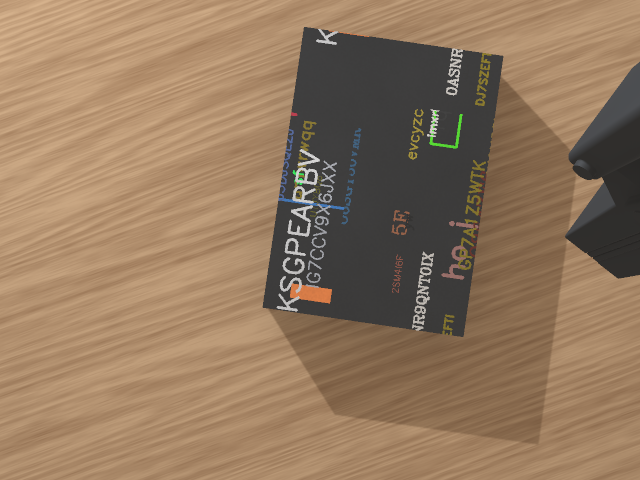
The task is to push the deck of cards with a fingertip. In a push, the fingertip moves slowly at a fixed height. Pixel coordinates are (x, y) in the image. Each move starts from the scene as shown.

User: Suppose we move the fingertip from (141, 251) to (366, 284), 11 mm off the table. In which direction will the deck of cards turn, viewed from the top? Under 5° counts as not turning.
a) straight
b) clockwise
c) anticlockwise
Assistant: c

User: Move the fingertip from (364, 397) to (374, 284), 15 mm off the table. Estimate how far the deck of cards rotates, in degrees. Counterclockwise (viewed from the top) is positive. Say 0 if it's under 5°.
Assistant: 0

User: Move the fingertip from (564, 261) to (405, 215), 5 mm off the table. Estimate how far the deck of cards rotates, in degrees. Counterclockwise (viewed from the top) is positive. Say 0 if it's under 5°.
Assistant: -20

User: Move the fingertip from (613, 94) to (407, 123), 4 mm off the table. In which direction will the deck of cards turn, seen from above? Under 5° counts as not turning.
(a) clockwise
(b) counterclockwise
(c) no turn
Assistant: b

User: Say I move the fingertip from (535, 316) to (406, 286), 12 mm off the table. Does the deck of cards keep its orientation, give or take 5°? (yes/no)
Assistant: no

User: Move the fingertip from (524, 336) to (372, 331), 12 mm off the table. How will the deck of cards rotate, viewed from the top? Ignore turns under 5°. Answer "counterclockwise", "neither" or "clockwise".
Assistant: clockwise

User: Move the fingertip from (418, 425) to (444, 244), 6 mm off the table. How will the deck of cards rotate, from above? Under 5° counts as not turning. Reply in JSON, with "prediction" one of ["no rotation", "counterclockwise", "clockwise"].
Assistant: {"prediction": "counterclockwise"}

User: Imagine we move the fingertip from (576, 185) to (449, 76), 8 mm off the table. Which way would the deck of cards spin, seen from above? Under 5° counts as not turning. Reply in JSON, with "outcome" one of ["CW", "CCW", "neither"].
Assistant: {"outcome": "CCW"}

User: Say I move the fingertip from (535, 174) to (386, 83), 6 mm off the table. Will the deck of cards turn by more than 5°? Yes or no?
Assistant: Yes
